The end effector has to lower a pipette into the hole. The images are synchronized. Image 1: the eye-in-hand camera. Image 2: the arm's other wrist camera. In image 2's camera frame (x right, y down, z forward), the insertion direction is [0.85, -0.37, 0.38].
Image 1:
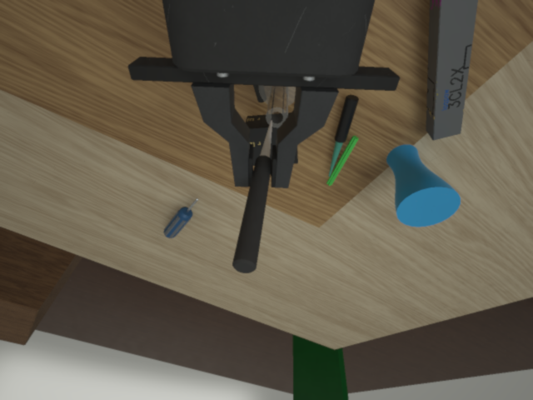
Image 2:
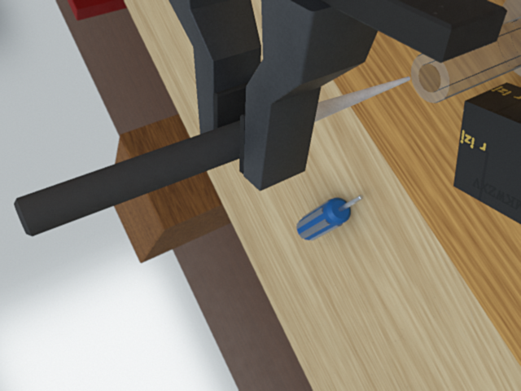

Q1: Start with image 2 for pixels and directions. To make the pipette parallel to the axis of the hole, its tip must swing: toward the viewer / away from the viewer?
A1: away
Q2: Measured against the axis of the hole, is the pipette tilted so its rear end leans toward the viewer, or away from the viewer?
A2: away
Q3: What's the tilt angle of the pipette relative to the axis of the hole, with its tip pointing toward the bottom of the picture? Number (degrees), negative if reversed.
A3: 1
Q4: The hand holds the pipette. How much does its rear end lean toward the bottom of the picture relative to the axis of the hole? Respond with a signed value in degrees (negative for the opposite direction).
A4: -1
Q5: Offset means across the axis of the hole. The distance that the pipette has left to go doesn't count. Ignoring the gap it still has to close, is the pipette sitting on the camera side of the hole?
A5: No
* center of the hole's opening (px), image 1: (276, 117)
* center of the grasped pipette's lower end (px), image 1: (271, 121)
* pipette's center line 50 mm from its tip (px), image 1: (263, 164)
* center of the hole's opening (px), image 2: (429, 78)
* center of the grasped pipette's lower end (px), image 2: (408, 78)
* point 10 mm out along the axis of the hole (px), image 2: (405, 87)
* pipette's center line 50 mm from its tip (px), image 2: (269, 128)
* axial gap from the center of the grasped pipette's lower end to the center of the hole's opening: 5.2 mm
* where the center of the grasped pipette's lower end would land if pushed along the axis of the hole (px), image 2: (421, 73)
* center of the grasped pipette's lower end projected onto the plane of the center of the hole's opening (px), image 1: (272, 117)
